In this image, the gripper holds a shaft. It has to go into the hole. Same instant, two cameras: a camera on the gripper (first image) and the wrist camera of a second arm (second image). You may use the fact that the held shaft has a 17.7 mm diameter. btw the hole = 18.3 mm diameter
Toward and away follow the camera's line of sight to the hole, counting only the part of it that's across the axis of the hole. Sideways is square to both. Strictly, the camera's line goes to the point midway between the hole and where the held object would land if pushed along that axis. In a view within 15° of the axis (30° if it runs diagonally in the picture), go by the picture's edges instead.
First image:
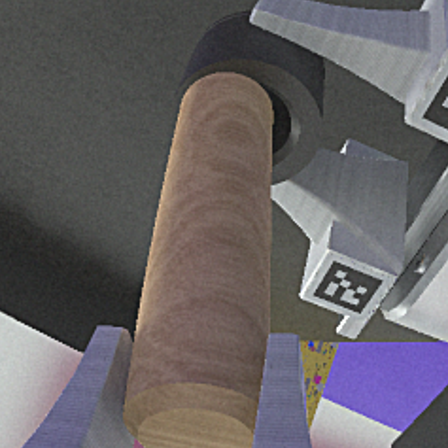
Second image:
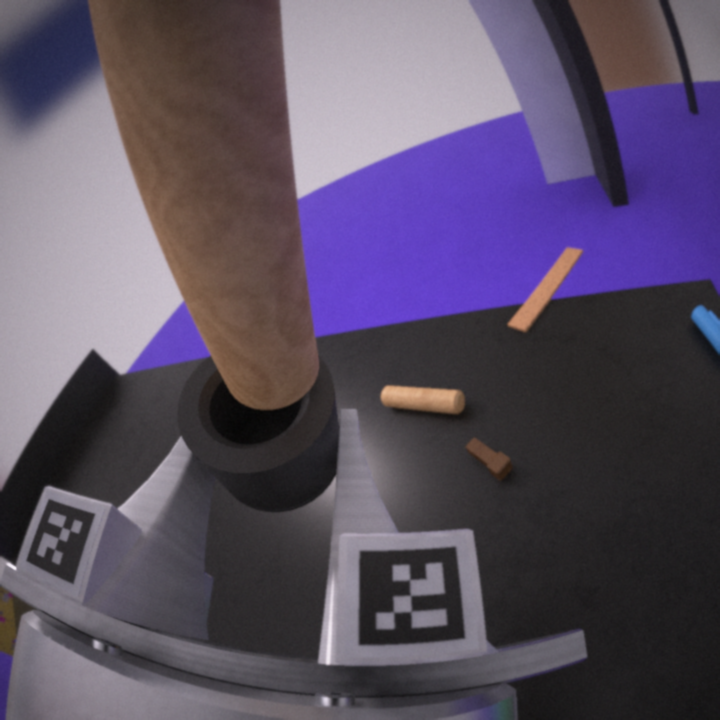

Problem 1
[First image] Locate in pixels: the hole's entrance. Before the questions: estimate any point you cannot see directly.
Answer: [244, 127]
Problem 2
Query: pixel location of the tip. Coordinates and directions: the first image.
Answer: [227, 107]
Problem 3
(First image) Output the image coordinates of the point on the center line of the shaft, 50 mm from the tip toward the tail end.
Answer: [205, 304]
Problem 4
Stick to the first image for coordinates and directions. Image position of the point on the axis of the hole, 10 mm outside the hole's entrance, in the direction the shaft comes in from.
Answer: [238, 157]
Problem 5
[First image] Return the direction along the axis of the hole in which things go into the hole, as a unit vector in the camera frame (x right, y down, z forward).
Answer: [-0.02, -0.66, 0.75]
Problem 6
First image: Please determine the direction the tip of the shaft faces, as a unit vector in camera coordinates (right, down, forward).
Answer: [-0.09, -0.67, 0.74]
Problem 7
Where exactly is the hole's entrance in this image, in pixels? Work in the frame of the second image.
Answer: [252, 396]
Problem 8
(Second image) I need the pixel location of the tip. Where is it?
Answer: [273, 373]
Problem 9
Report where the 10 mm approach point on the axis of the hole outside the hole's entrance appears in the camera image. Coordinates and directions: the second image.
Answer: [236, 360]
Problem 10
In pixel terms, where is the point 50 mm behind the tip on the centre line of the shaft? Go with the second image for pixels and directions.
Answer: [198, 85]
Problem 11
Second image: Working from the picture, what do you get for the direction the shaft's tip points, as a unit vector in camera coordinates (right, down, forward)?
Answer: [0.00, 0.60, 0.80]
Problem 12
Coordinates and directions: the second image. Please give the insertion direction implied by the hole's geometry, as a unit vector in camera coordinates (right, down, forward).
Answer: [0.02, 0.66, 0.75]
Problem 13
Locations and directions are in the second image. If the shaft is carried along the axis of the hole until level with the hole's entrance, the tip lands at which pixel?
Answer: [274, 375]
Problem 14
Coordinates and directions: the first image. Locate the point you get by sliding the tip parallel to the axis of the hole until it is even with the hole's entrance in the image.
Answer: [227, 105]
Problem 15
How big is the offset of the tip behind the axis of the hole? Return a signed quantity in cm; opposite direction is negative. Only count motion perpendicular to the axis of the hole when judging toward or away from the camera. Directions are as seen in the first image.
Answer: -0.41
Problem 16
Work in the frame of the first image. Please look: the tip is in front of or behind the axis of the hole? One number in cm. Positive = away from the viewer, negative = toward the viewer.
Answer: -0.41
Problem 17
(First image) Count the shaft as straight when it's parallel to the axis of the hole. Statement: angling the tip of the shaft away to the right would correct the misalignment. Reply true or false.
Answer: true
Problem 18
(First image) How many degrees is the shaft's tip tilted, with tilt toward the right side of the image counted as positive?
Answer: -4.2°
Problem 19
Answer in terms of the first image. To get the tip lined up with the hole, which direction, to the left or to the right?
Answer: Right
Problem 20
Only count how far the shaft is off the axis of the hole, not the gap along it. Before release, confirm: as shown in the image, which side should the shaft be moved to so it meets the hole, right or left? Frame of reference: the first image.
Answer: Right
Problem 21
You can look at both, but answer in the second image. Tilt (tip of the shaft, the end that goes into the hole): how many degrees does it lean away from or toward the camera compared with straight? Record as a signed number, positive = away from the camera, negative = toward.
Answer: 4.2°
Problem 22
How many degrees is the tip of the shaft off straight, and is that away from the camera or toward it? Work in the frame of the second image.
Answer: 4.2°, away from the camera
